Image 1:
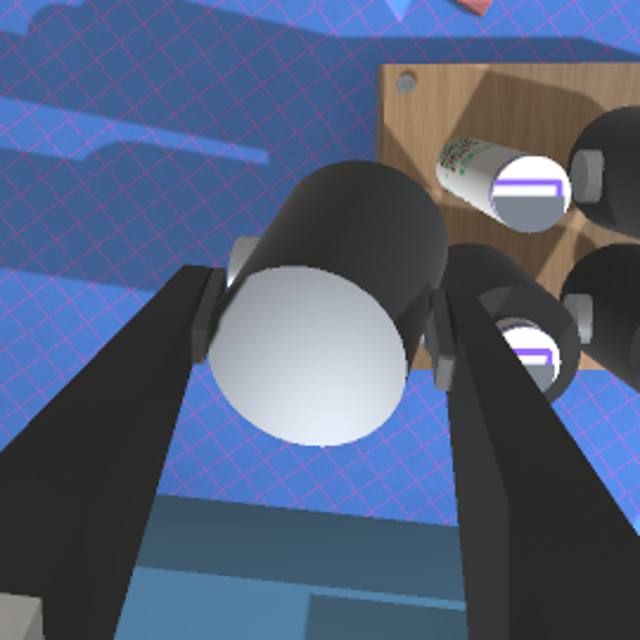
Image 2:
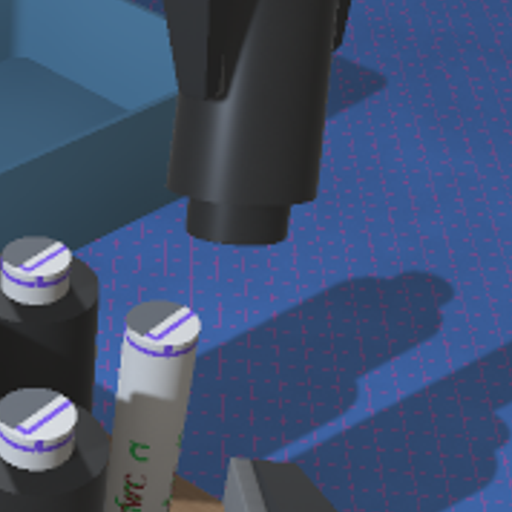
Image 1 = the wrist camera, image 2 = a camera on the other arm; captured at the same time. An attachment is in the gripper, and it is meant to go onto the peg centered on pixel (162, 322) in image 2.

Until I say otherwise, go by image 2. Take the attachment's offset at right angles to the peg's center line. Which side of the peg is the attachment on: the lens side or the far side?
the far side
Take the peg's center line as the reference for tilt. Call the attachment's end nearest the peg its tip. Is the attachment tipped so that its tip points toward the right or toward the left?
Its tip points toward the right.
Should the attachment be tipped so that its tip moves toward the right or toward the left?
Its tip should move toward the left.
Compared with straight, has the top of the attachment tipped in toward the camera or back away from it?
It has tipped 20 degrees back away from the camera.
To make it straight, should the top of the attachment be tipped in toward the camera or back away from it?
It should be tipped 20 degrees in toward the camera.
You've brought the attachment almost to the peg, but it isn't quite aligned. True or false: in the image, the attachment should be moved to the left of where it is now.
True
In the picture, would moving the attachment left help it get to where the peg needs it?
Yes
